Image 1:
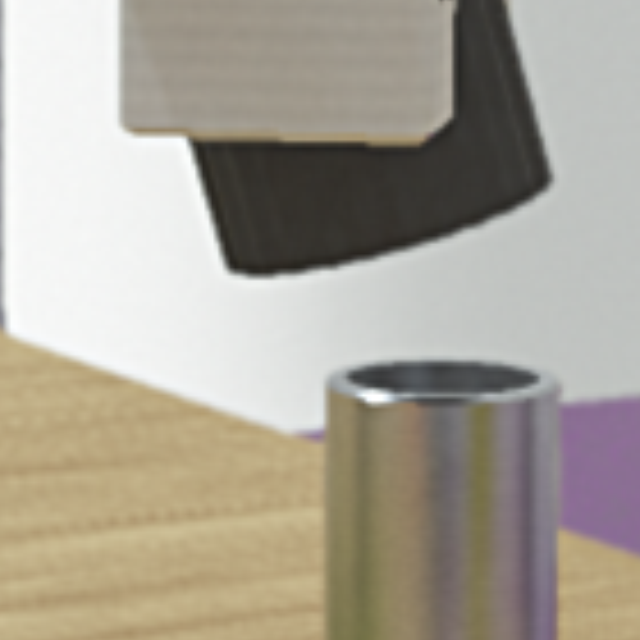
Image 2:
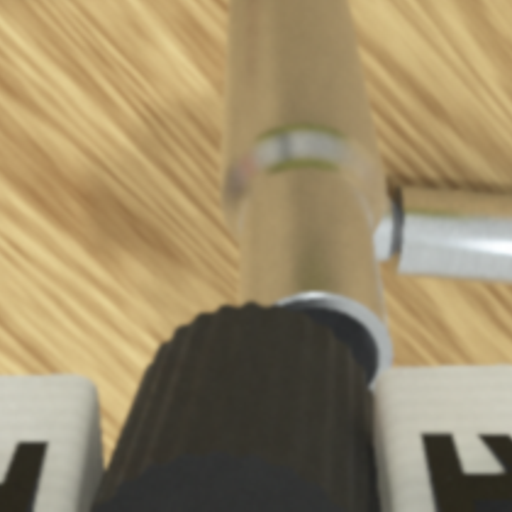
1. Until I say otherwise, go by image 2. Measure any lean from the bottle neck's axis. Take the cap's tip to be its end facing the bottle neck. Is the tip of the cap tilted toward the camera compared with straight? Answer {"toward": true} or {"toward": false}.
{"toward": false}

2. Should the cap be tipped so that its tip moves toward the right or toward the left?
Its tip should move toward the left.

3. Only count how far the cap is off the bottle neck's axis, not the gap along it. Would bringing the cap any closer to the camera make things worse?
Yes

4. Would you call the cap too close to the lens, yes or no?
Yes

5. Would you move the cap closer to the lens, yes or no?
No

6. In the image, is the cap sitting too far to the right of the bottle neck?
No

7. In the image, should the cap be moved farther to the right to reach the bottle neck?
Yes

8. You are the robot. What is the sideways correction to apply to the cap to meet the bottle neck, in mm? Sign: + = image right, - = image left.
+5.0 mm
